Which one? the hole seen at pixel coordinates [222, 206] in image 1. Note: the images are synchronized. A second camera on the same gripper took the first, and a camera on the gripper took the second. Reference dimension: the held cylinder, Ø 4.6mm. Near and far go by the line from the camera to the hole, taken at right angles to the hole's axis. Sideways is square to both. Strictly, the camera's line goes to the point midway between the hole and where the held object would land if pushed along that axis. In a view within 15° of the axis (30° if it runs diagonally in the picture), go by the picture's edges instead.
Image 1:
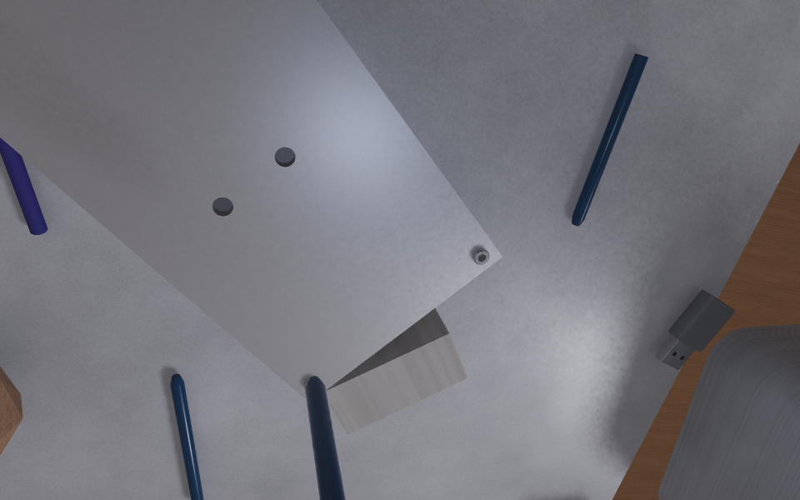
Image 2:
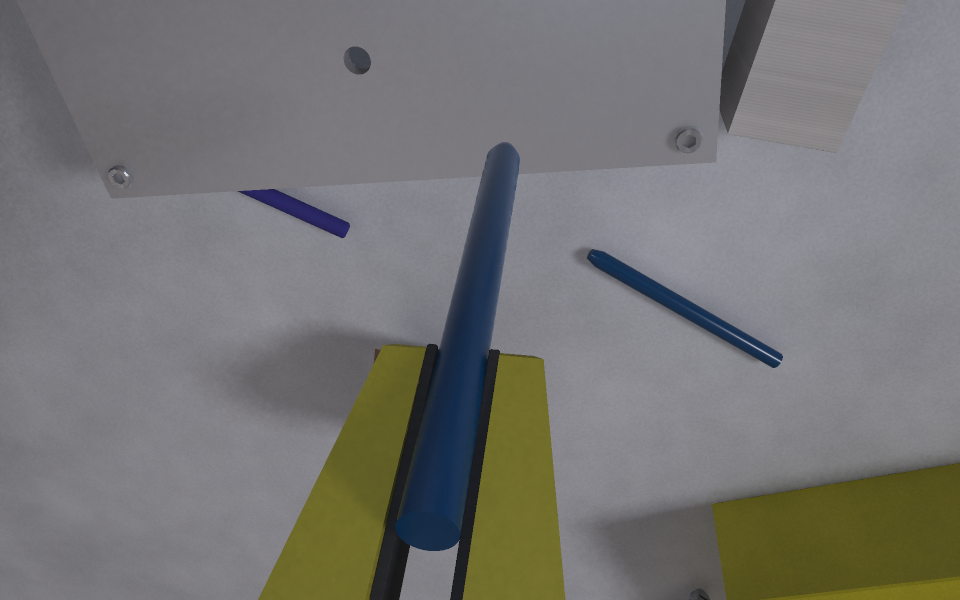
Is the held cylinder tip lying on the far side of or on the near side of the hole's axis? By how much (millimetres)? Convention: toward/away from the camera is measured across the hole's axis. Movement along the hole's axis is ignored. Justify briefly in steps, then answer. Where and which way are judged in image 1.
Image 1: tip at [314, 380], hole at [222, 206]
Image 2: tip at [505, 151], hole at [357, 60]
Let g be the gap along the axis, d the offset away from image 1's camera, and s the offset to the right in image 1
s ≈ 18.9 mm
In image 1 it looks 38.6 mm out along the axis: 0.36 g + 0.92 d - 0.15 s = 38.6
In image 2 it looks -5.0 mm out along the axis: 0.42 g - 0.22 d - 0.88 s = -5.0
Solving: g = 42.6 mm, d = 28.4 mm
Answer: 28.4 mm to the far side

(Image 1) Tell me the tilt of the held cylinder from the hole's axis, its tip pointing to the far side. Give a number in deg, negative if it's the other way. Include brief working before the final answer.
Tip at [314, 380]
30 mm back along its center line: [329, 482]
If it were straight, that would be at [331, 478]
The difference has a component of 3.3 px to the far side
At about 3.89 px/mm, that's 3.3 / 3.89 = 0.8 mm
Its rear end leans asin(0.8 / 30) = 2° that way, so its tip points to the near side
Answer: -2

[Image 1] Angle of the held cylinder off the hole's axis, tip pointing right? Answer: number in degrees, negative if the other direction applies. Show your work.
Tip at [314, 380]
30 mm back along its center line: [329, 482]
If it were straight, that would be at [331, 478]
The difference has a component of 1.3 px left
At about 5.35 px/mm, that's 1.3 / 5.35 = 0.2 mm
Its rear end leans asin(0.2 / 30) = 0° that way
Answer: 0
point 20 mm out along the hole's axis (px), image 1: [220, 236]
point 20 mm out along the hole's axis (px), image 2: [325, 97]
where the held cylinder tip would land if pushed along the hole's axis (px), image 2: [530, 55]
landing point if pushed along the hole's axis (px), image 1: [298, 290]

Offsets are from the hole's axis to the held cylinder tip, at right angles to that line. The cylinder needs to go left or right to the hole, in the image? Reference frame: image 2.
Left
